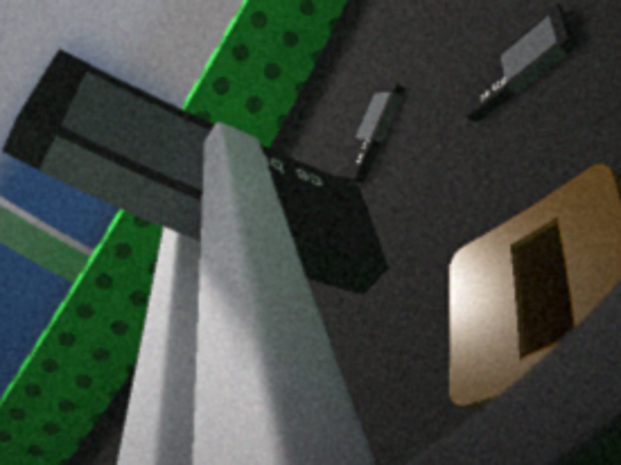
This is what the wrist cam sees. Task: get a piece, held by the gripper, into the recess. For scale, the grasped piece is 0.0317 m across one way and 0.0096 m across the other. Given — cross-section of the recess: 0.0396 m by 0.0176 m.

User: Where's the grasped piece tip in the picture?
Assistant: (362, 237)

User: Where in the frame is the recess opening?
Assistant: (541, 286)

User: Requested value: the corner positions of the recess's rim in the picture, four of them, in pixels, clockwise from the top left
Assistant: (513, 246), (555, 221), (572, 333), (522, 354)

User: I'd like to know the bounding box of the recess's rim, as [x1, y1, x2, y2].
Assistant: [513, 221, 572, 354]

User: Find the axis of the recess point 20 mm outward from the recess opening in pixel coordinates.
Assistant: (502, 270)

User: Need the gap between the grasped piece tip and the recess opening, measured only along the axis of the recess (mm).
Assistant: 69 mm

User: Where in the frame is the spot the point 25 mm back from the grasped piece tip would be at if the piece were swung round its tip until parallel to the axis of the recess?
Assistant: (279, 196)

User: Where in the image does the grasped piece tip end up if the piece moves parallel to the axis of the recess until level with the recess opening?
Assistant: (529, 307)

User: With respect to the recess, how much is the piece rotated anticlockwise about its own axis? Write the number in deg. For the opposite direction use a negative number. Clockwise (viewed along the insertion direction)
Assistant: 21

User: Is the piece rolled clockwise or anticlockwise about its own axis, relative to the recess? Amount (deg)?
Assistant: Anticlockwise, 21°

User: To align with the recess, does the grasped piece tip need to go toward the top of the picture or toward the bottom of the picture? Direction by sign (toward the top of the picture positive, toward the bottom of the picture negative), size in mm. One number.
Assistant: 7

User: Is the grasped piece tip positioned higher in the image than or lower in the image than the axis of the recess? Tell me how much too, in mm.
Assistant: Lower, 7 mm
